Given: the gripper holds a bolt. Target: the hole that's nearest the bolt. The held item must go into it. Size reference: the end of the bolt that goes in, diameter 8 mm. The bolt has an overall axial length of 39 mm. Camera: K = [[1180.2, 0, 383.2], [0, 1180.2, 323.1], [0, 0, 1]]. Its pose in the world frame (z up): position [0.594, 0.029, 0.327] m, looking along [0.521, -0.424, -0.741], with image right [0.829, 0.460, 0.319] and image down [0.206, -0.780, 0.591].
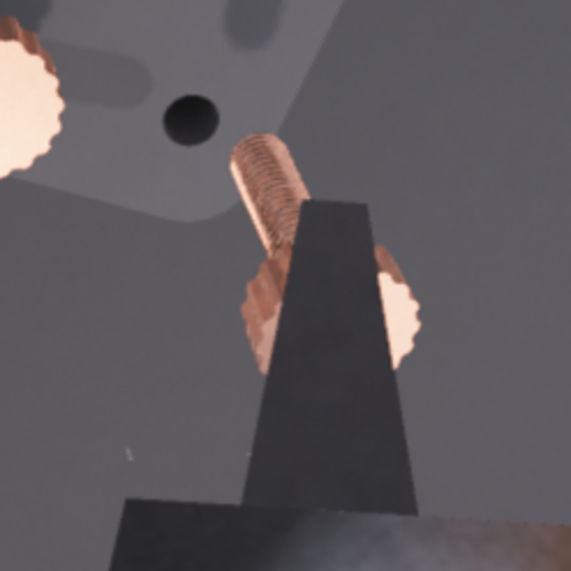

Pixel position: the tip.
(257, 156)

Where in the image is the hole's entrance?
(191, 120)

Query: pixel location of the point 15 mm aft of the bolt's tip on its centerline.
(285, 218)

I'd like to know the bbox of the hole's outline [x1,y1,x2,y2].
[162, 94, 219, 146]

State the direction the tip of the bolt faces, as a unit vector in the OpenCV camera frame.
[-0.32, -0.63, 0.71]

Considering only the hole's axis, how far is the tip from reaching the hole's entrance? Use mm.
14.5 mm

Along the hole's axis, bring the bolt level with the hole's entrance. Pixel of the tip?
(233, 107)

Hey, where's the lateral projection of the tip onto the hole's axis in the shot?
(212, 170)

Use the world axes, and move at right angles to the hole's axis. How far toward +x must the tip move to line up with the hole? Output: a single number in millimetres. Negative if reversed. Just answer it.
-5.1

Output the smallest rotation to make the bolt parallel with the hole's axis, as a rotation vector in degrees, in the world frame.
[-3, -1, 0]

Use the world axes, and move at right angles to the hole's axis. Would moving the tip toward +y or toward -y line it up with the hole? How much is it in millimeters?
-y, 3.9 mm

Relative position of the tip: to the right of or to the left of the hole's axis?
Right

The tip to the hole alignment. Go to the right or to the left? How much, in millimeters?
Left, 6.4 mm

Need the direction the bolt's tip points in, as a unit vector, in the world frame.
[-0.02, 0.04, -1.00]
